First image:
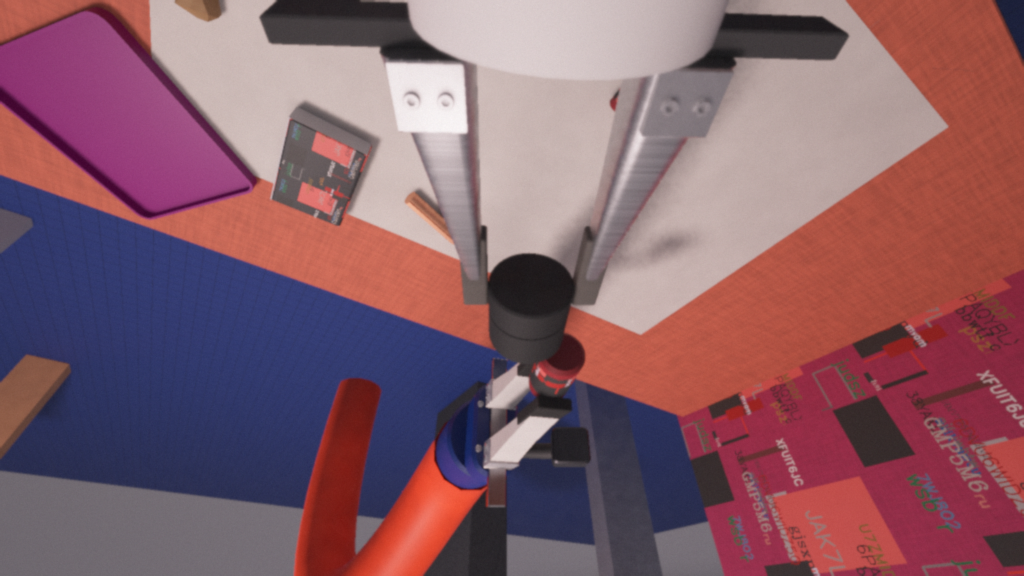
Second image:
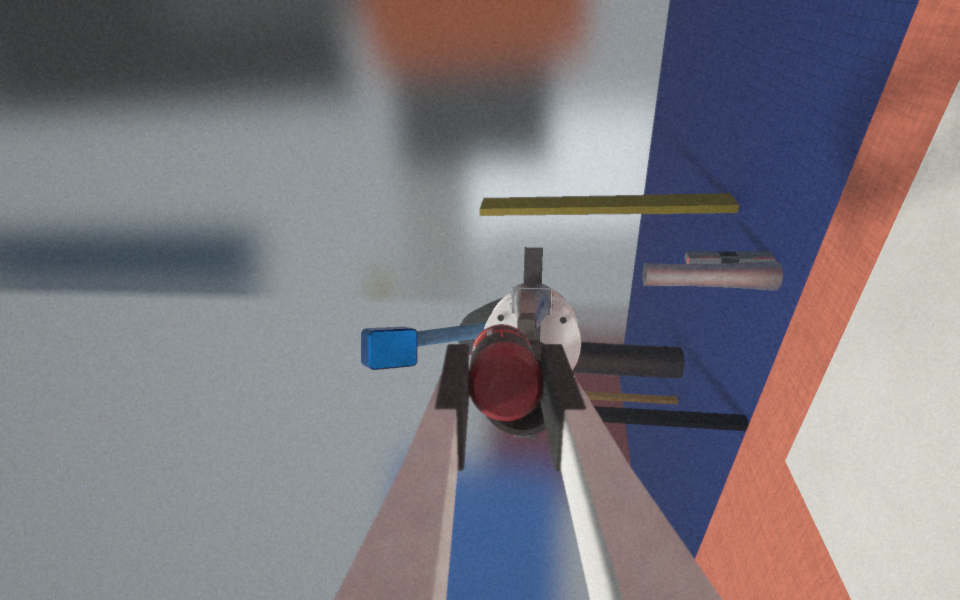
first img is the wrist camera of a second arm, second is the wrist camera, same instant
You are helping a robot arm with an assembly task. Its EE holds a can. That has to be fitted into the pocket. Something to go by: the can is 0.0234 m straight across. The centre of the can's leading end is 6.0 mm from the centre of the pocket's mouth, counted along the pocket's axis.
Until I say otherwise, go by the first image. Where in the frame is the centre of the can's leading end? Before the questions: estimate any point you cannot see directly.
[562, 351]
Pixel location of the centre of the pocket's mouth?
[525, 330]
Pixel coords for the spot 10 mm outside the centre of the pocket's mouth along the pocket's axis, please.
[524, 342]
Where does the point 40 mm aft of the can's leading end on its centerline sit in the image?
[549, 380]
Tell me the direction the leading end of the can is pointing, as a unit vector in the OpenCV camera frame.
[0.09, -0.54, -0.84]
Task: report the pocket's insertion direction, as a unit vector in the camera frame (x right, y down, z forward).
[0.04, -0.64, -0.77]
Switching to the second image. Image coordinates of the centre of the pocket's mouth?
[521, 393]
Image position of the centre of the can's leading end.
[501, 351]
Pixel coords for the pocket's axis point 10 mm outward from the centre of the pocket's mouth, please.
[519, 400]
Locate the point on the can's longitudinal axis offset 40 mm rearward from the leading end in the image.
[505, 381]
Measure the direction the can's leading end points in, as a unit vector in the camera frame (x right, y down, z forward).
[0.02, -0.11, 0.99]
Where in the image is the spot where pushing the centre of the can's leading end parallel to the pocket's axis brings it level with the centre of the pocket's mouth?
[502, 349]
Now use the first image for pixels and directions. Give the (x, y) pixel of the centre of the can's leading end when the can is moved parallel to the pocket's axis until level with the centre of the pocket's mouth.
[564, 345]
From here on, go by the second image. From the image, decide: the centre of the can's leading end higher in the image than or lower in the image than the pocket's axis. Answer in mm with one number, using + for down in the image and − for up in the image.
-18.2
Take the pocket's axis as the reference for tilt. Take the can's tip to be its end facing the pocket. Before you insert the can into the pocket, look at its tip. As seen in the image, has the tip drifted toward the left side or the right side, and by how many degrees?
The left side, 7 degrees
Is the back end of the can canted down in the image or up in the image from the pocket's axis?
Down
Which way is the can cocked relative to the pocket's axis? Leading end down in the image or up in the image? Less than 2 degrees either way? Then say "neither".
Up
